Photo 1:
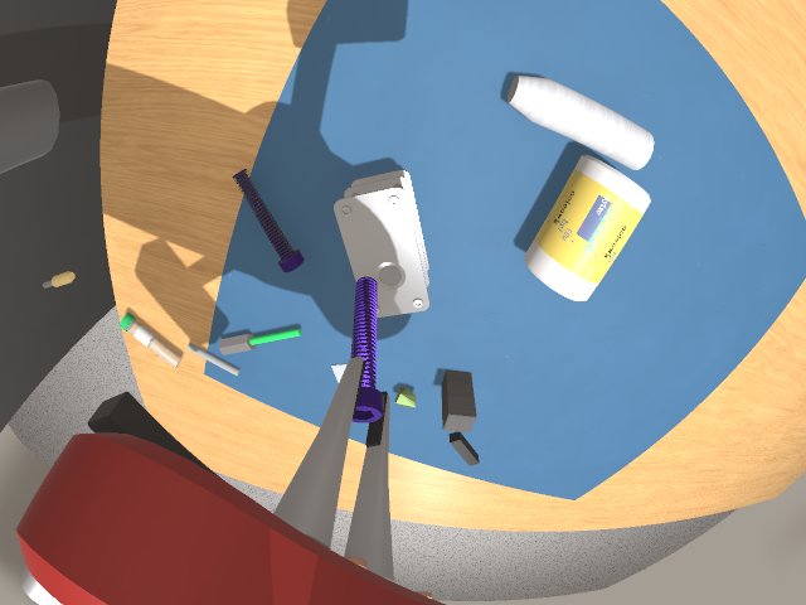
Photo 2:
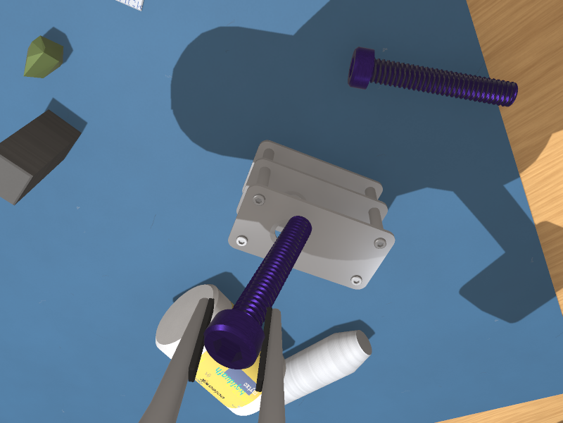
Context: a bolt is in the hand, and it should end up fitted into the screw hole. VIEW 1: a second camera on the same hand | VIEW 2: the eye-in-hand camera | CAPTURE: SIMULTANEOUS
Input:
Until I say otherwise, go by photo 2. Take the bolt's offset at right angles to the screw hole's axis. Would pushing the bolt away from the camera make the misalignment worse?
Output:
No
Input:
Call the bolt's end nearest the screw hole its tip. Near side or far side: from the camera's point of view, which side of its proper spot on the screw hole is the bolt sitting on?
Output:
Near side
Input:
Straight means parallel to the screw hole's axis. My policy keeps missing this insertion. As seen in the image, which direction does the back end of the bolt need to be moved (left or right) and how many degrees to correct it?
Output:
Right, 15.1 degrees
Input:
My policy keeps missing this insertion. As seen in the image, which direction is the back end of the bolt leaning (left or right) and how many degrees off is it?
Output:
Left, 15.1 degrees
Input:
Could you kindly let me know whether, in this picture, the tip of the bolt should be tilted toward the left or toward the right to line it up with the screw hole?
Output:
The tip should be tilted toward the left.
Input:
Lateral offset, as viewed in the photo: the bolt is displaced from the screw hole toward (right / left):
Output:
Right
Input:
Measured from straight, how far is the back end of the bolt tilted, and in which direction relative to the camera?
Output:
2.6°, toward the camera
